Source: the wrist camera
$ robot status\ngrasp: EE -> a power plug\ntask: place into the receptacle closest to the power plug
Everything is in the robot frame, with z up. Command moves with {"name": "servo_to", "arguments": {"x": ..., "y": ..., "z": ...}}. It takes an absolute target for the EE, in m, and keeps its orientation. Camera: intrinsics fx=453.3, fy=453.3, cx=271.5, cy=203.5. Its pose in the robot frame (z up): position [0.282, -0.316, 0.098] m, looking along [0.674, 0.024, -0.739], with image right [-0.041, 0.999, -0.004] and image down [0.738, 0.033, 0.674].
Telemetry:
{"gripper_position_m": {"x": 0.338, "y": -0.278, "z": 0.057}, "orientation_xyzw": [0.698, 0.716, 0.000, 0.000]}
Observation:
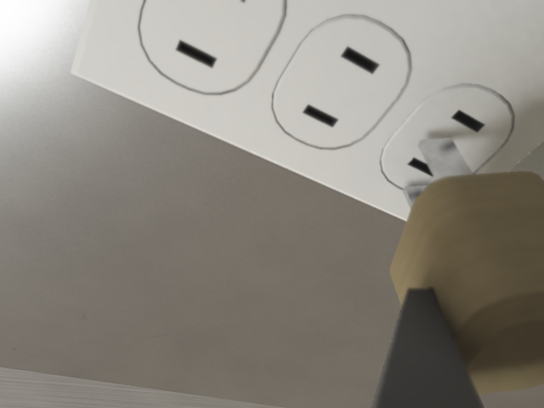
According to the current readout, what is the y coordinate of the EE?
-0.278 m
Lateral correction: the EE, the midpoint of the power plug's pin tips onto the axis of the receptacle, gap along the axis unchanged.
{"name": "servo_to", "arguments": {"x": 0.334, "y": -0.275, "z": 0.057}}
